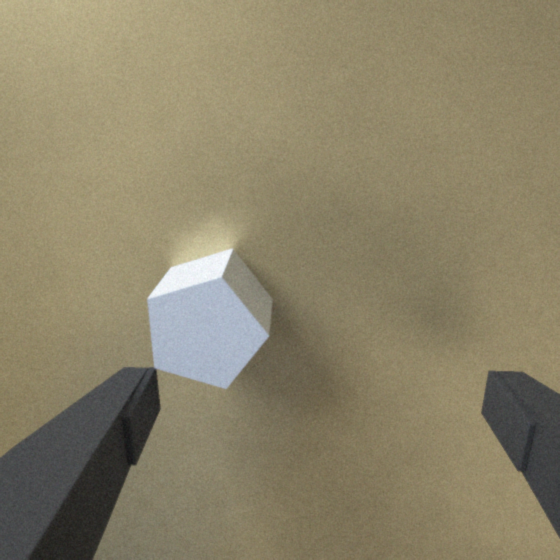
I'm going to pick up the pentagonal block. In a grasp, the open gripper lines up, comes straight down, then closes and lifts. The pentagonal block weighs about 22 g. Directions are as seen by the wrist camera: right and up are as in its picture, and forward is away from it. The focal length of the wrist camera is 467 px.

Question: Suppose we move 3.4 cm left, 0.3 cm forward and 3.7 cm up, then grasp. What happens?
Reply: It's held firmly, and lifts cleanly.
